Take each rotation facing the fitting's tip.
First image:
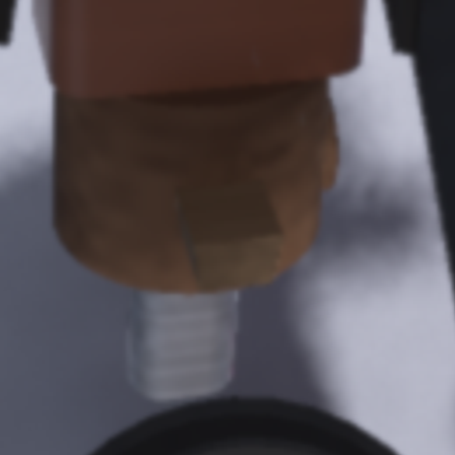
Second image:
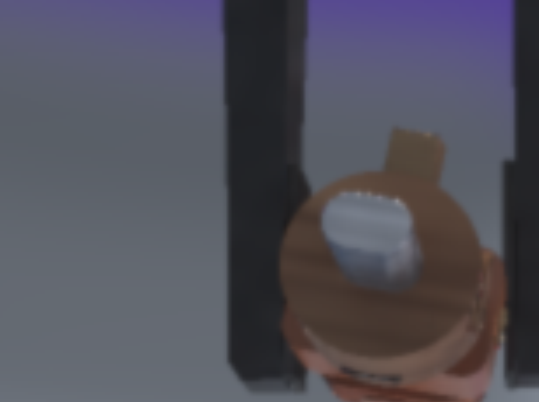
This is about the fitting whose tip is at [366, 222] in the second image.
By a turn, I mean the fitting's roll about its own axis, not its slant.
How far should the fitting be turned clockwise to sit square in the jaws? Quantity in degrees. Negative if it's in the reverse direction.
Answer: -11
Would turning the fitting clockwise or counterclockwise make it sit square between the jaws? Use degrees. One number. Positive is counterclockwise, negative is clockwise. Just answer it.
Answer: 11
